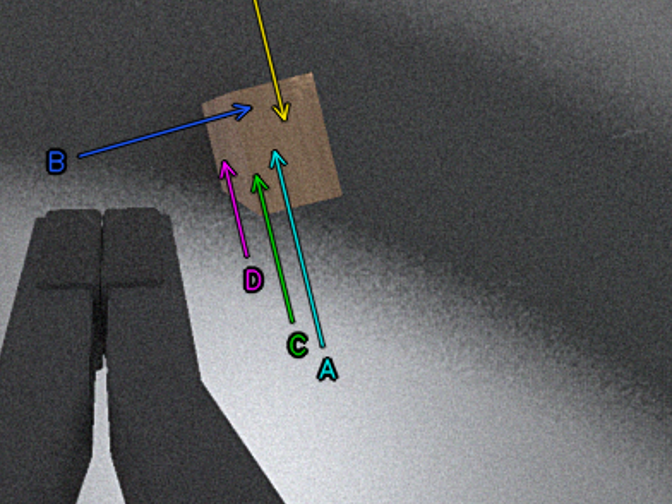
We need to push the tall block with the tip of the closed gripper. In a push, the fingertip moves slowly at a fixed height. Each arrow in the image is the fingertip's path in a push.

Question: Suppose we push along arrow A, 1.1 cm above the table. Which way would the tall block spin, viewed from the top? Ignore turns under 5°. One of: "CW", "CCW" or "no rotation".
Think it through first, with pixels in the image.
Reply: The push goes from [322, 346] to [274, 152].
In the image, it goes mostly up.
The center of mass is at [259, 141]. Projected to the push's height, it's at [246, 140].
The push's line passes right of the center of mass.
Pushing up, right of the center of mass, turns it counterclockwise.
Answer: CCW
